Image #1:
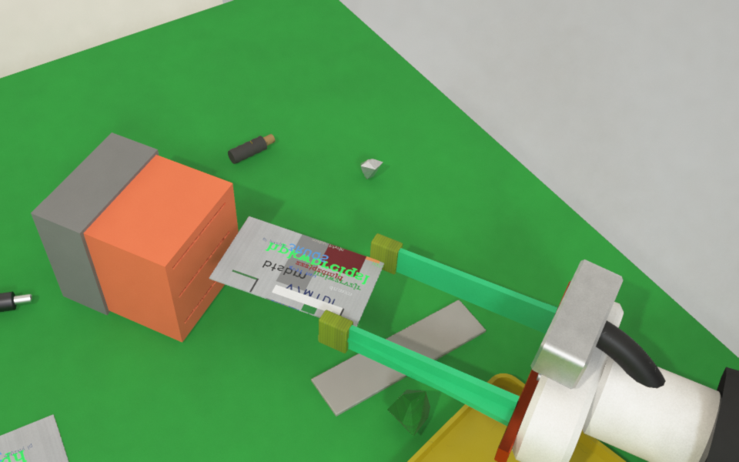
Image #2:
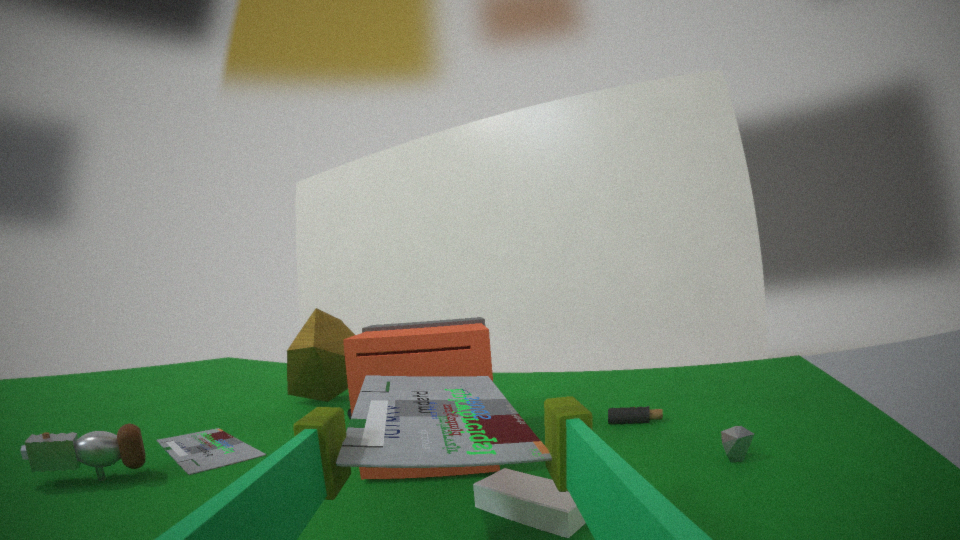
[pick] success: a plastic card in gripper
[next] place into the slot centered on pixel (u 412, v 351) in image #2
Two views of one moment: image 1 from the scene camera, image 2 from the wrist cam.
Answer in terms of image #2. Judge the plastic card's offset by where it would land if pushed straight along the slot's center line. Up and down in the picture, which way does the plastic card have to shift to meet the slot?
Up
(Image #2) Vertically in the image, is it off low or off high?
Low
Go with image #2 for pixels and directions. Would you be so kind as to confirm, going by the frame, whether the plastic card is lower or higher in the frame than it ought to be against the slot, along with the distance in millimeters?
Lower, 9.6 mm
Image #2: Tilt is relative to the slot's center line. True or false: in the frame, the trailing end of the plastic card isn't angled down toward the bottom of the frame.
False
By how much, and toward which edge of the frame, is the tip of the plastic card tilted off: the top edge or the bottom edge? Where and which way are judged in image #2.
4° toward the top edge
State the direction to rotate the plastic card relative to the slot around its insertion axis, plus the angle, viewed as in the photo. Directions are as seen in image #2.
counterclockwise, 6°
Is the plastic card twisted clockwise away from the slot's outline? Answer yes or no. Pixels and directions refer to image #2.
Yes
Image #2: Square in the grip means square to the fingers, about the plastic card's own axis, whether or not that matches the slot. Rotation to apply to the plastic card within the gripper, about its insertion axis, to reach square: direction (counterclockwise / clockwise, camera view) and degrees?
counterclockwise, 5°
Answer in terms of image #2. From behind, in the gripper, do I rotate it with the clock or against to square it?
against
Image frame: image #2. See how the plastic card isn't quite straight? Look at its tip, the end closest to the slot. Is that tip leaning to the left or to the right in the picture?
Left
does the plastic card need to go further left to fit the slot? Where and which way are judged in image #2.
yes
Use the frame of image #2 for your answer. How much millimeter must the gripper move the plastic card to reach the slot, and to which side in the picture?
7.6 mm to the left
